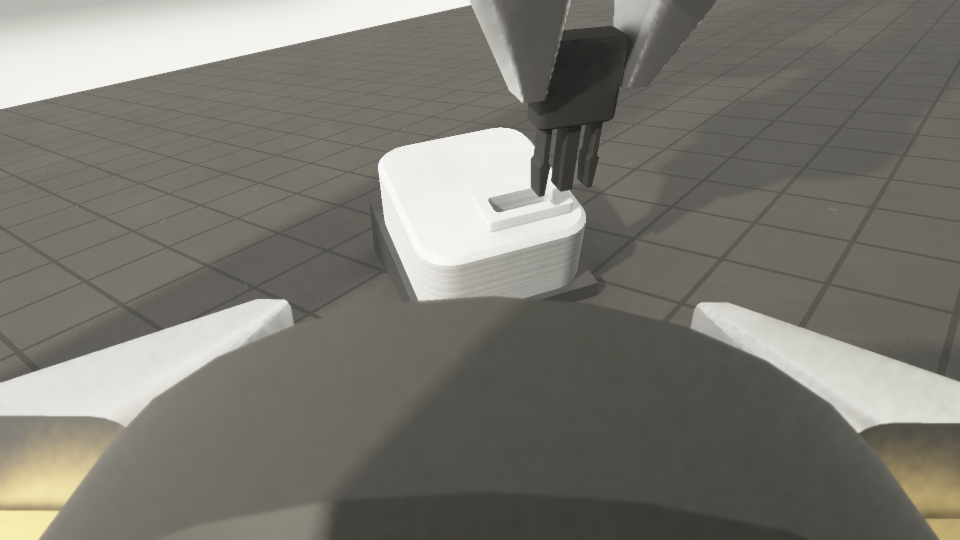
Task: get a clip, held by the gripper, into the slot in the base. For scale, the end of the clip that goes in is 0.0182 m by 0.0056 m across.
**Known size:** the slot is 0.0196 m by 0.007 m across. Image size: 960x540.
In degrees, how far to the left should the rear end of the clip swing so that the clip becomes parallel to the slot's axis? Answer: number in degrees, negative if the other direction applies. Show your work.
Tip at (561, 186)
30 mm back along its center line: (575, 81)
If it were straight, that would be at (575, 87)
The difference has a component of 0.3 px to the right
At about 4.14 px/mm, that's 0.3 / 4.14 = 0.1 mm
Its rear end leans asin(0.1 / 30) = 0° that way
Answer: 0
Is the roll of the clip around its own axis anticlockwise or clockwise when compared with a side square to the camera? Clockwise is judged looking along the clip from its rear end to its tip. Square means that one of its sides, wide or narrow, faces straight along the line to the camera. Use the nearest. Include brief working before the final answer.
Across its tip, its midline runs from (534, 191) to (587, 181)
Square to the camera, that would run from (531, 183) to (590, 190)
So it's rolled about 32° anticlockwise
Answer: Anticlockwise
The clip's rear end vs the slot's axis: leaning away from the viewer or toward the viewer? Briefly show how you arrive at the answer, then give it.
Tip at (561, 186)
30 mm back along its center line: (575, 81)
If it were straight, that would be at (575, 87)
The difference has a component of 6.7 px away from the viewer
At about 2.04 px/mm, that's 6.7 / 2.04 = 3.3 mm
Its rear end leans asin(3.3 / 30) = 6° that way, so its tip points toward the viewer
Answer: Away
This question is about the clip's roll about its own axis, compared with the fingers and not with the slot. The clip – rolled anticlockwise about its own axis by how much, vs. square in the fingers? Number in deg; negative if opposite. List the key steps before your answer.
Across its tip, its midline runs from (534, 191) to (587, 181)
Square in the fingers, that would run from (534, 191) to (587, 181)
So it's rolled about 0°
Answer: 0
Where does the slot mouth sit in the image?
(522, 198)
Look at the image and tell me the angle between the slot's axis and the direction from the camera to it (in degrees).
51
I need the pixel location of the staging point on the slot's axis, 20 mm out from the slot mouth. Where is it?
(528, 138)
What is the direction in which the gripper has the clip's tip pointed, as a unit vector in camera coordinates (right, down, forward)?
[-0.05, 0.77, 0.64]
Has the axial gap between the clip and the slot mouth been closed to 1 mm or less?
No
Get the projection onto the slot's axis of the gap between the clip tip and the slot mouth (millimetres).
6.2
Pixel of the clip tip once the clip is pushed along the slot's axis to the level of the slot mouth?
(558, 204)
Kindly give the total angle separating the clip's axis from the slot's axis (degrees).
6
